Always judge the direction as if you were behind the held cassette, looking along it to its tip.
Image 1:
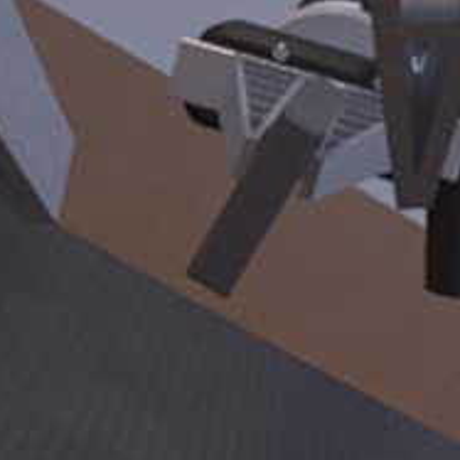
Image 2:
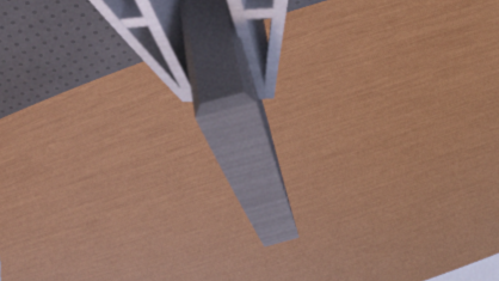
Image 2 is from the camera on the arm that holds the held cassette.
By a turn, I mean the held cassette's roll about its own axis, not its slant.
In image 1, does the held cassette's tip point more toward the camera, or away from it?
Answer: Toward
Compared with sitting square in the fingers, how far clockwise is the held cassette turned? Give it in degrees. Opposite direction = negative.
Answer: -15
